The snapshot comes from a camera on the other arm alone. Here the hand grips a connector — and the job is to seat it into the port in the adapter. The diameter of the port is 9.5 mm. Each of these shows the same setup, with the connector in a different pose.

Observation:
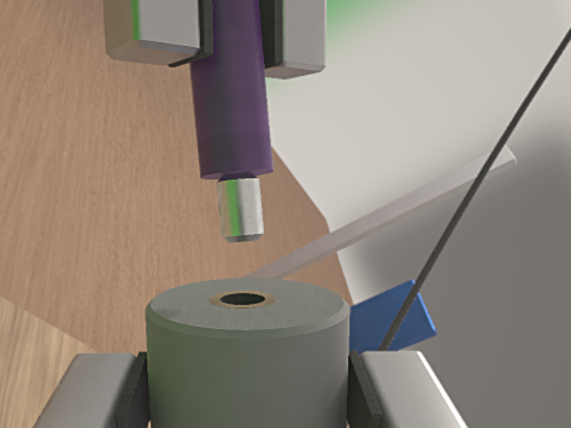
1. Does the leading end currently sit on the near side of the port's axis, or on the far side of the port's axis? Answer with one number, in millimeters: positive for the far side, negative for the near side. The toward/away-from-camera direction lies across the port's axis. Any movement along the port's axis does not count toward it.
3.9
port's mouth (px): [242, 299]
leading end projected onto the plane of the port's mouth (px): [243, 294]

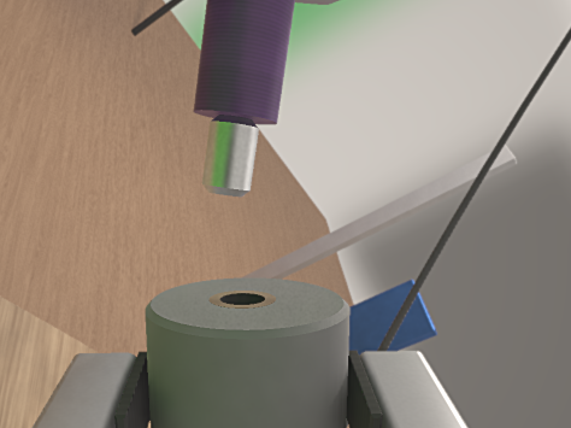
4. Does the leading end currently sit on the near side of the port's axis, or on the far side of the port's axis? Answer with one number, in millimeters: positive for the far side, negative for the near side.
-7.2
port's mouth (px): [242, 299]
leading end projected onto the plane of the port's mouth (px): [226, 309]

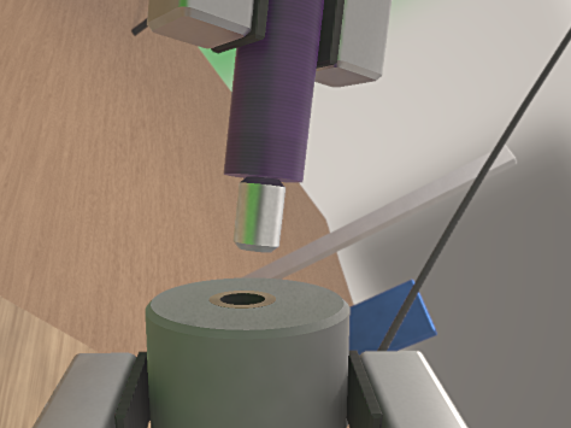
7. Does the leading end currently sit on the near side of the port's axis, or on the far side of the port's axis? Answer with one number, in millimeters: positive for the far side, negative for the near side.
-4.5
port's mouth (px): [242, 299]
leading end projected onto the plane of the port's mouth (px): [255, 304]

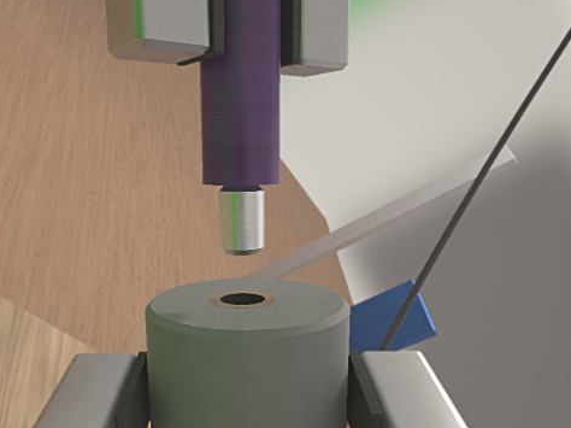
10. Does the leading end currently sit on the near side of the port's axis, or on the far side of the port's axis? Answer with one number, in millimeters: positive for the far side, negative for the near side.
0.0
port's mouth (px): [242, 299]
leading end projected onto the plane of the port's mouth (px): [242, 299]

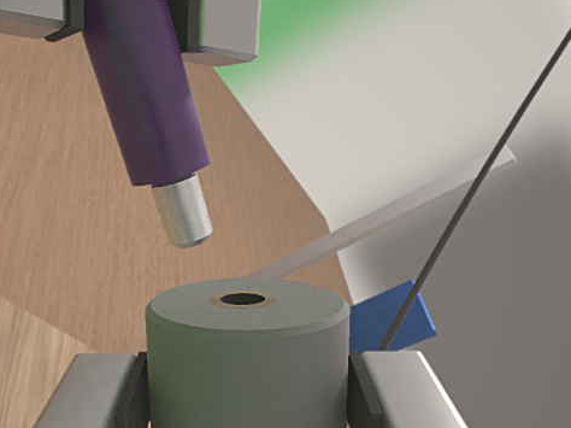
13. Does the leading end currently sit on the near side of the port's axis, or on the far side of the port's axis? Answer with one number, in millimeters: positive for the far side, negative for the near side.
-3.7
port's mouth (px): [242, 299]
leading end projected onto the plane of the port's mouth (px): [194, 305]

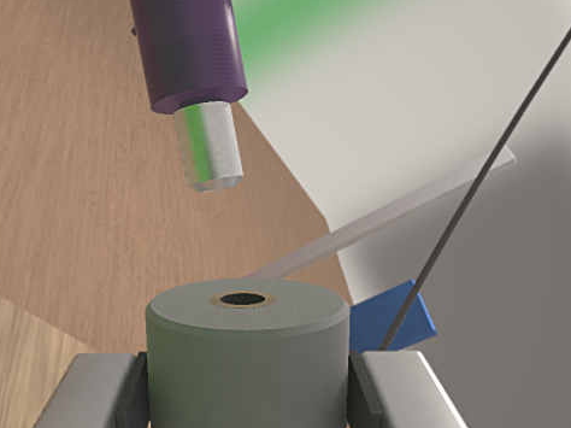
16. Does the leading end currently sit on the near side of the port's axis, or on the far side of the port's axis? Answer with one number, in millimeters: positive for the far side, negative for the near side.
-21.9
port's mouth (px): [242, 299]
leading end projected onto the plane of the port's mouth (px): [219, 334]

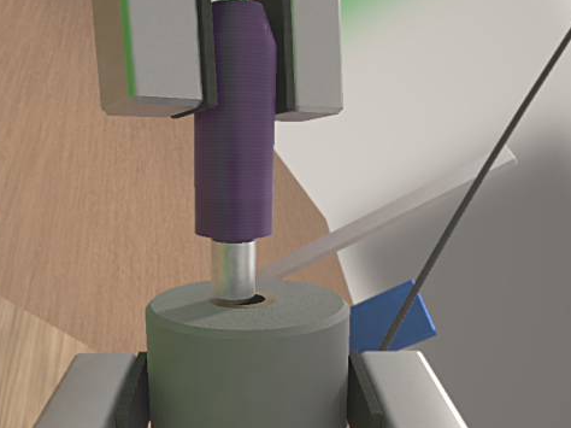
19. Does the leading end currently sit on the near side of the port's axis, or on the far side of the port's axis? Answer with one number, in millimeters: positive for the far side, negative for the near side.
-1.5
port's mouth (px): [242, 299]
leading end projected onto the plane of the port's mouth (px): [232, 301]

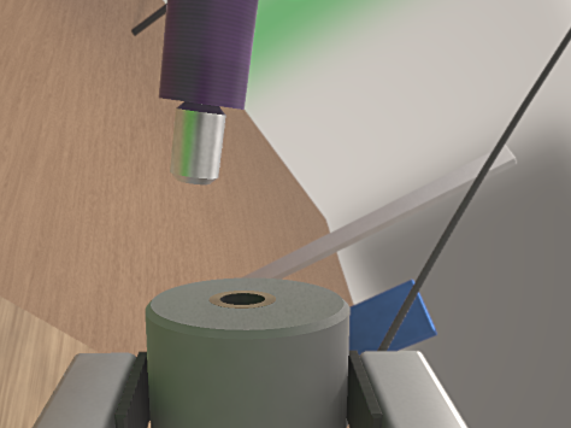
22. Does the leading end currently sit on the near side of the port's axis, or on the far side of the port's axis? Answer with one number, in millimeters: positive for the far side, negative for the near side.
-6.4
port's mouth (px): [242, 299]
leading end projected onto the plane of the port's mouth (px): [196, 308]
